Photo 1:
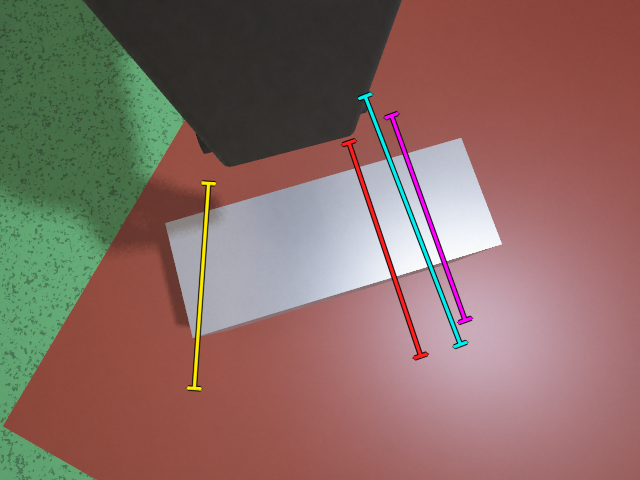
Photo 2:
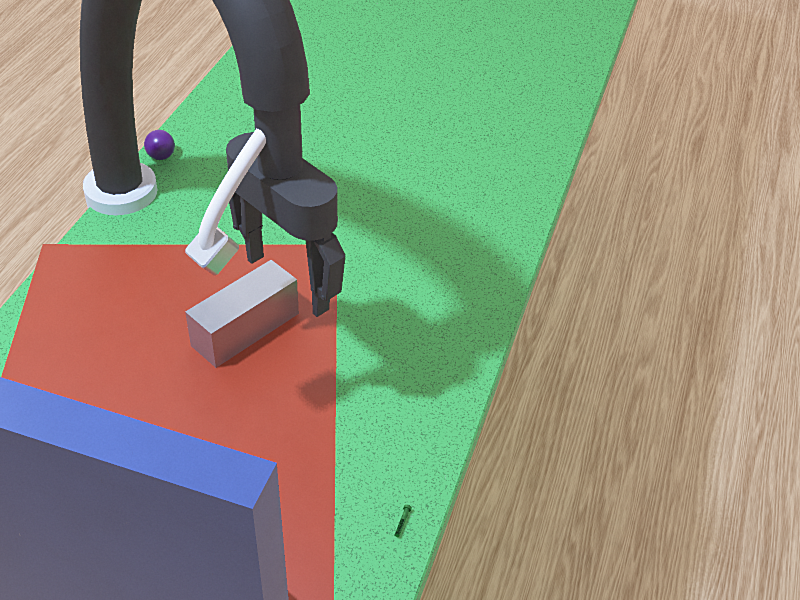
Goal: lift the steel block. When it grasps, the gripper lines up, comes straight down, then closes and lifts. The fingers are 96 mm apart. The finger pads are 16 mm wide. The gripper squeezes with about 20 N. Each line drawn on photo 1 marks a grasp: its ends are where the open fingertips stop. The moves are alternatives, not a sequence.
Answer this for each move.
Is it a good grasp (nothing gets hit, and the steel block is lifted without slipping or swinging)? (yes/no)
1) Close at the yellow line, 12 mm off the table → no
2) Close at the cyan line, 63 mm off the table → no
